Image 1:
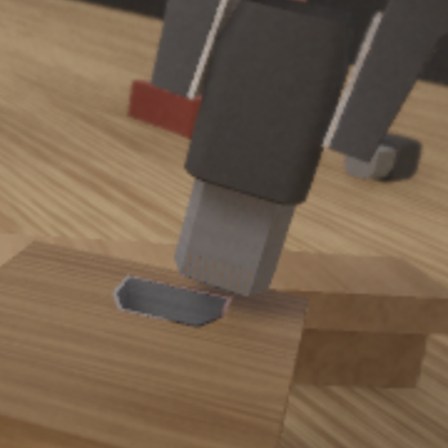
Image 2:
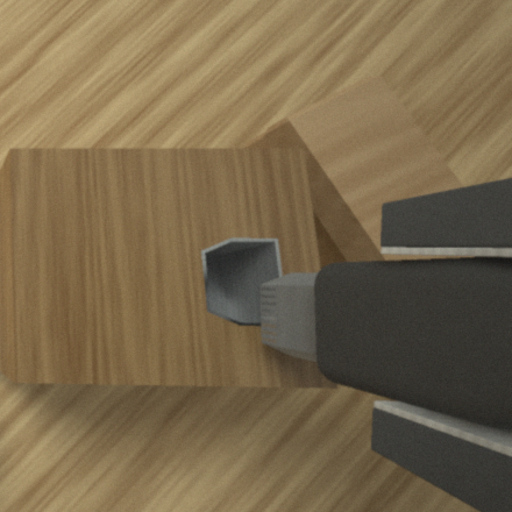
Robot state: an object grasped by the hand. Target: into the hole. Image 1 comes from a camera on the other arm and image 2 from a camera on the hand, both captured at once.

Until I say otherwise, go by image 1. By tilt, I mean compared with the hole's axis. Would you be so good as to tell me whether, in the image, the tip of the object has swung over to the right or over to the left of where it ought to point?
It has swung 6° over to the left.
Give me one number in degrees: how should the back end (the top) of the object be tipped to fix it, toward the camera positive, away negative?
-5°
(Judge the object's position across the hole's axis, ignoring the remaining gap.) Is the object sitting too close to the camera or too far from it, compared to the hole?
Too far
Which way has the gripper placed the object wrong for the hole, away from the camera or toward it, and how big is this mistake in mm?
Away from the camera, 5 mm.
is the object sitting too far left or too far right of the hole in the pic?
too far right
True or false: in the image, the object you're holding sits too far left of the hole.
False
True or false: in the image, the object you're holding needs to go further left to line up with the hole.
True
